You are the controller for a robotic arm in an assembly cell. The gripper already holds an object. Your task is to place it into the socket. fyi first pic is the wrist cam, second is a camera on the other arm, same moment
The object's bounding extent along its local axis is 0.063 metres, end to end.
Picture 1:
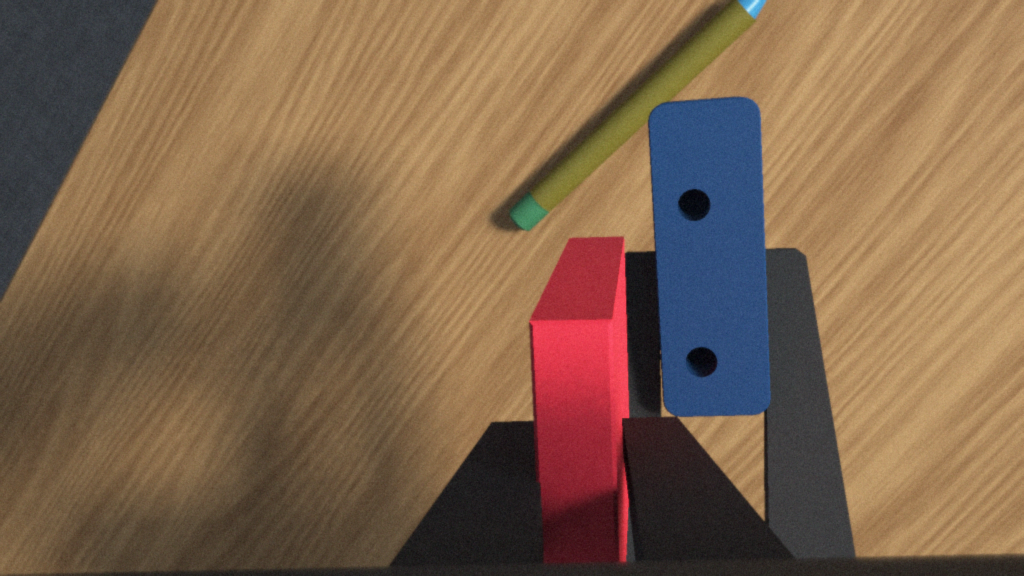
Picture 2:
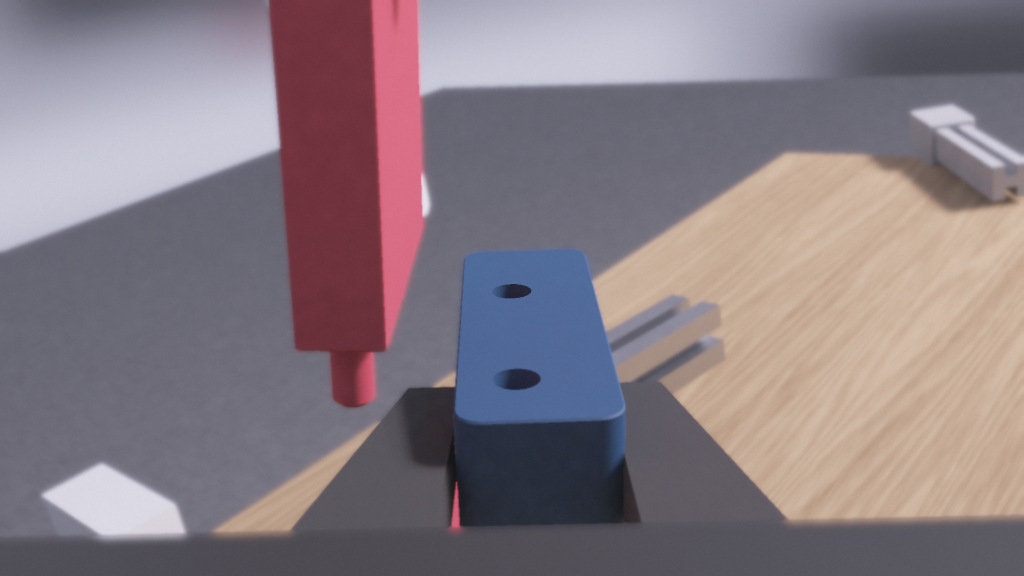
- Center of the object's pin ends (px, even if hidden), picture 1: (602,339)
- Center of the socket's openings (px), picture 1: (697,284)
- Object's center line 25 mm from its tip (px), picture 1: (594,384)
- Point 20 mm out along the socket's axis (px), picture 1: (699,311)
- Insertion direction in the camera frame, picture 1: [0.16, -0.19, 0.97]
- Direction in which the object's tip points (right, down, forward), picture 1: [0.13, -0.20, 0.97]
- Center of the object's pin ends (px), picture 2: (371,345)
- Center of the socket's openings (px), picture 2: (513,330)
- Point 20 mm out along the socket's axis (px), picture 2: (508,160)
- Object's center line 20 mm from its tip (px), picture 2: (363,163)
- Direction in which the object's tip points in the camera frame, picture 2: [-0.01, 0.93, 0.37]
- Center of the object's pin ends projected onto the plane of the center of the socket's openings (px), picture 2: (373,364)
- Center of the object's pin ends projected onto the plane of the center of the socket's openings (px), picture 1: (603,336)
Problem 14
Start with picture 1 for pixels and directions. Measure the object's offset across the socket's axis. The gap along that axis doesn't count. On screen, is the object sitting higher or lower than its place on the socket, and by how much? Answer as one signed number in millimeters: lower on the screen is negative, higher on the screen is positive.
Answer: -8.9 mm
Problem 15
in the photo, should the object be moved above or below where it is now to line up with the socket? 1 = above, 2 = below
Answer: 1
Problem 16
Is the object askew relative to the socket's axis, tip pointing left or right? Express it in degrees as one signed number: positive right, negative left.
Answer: -2.2
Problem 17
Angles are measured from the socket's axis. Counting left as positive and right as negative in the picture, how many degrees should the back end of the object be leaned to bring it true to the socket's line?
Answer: 2.2°
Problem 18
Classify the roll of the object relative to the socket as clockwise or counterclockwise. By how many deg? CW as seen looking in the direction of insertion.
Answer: 1.9° clockwise
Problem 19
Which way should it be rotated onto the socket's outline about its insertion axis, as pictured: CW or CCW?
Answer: CCW
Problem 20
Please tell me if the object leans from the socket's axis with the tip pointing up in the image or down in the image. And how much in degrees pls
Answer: 0.5° up
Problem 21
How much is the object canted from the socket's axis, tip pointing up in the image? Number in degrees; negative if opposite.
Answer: 0.5
